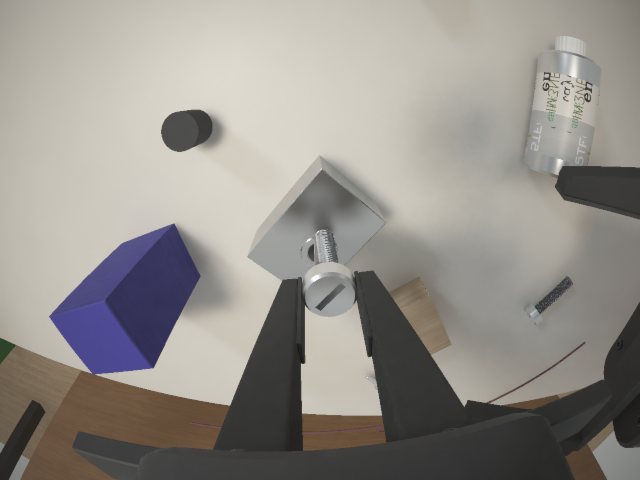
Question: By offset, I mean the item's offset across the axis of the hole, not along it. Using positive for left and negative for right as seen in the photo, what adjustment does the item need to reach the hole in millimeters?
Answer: +3 mm
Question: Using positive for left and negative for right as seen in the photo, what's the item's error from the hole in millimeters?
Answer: -3 mm
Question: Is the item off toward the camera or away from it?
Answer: toward
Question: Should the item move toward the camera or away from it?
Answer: away
